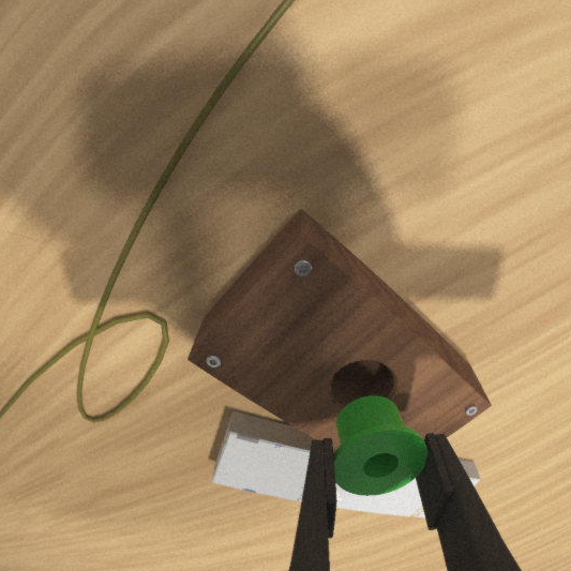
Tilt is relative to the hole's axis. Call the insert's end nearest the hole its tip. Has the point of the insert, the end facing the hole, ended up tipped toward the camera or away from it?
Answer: Away from it

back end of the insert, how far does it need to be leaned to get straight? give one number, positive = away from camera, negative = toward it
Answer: +4.3°

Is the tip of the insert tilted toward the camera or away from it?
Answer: away

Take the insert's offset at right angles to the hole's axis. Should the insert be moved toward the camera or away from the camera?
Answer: toward the camera

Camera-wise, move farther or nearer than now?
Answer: Nearer

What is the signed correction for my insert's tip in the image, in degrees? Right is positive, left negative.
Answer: 4.3°

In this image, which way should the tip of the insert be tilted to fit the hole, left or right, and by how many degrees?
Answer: Right, 4.3 degrees
